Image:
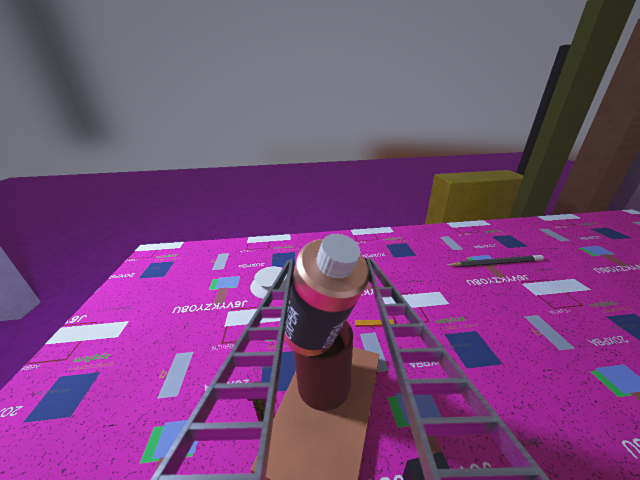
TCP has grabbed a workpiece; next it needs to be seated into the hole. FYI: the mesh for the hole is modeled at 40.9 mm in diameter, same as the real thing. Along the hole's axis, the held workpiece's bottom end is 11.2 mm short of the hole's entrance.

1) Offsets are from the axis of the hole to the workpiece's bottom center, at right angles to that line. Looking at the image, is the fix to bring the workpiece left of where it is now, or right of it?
The fix is to bring it right.
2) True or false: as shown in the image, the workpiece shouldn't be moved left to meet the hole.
True
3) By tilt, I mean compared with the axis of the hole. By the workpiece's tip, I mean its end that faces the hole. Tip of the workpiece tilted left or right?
Left
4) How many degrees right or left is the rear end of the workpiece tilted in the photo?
13° right.
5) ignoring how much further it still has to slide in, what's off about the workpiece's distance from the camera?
it's too close
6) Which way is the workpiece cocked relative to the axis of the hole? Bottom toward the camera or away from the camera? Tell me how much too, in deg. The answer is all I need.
16° away
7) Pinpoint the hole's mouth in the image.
(322, 333)
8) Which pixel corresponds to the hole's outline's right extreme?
(349, 331)
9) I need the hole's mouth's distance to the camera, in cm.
20.9 cm
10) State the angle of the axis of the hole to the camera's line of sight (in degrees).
41
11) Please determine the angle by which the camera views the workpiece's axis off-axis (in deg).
28
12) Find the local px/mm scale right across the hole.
1.3
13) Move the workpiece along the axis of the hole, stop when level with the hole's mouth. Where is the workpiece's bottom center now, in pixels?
(309, 339)
